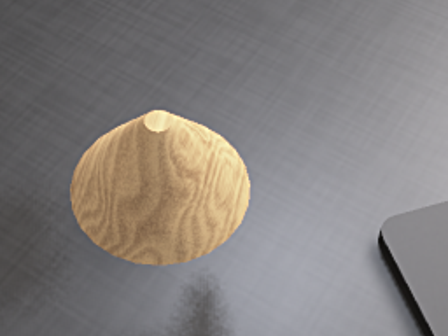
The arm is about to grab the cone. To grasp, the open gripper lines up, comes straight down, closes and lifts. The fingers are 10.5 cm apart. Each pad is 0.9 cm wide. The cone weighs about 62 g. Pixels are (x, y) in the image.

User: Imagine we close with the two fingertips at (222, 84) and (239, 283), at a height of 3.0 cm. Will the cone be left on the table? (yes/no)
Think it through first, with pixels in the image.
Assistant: Way in: clear.
Between the pads: nothing. They close 0.6 cm to the side of it.
Answer: yes
